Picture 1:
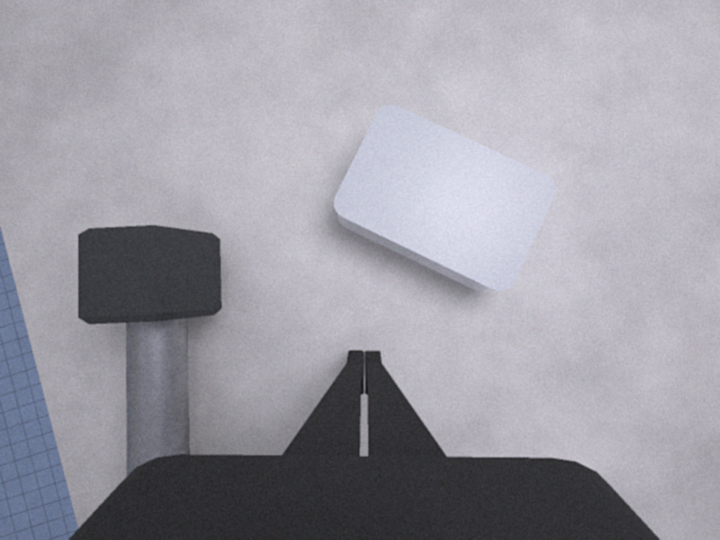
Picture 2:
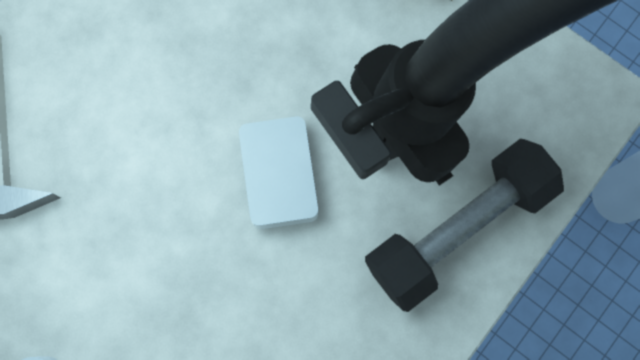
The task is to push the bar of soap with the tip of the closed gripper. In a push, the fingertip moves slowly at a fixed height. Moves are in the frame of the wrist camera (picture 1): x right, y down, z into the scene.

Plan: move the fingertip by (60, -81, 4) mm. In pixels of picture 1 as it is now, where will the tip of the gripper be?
(479, 200)

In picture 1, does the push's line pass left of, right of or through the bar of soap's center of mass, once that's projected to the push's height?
Right of it

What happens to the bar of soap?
It slides, and turns counterclockwise by about 45° (seen from above).

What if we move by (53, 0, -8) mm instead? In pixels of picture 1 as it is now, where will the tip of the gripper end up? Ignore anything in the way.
(473, 361)

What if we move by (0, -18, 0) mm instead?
(364, 321)

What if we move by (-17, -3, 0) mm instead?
(330, 351)

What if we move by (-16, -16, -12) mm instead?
(330, 330)
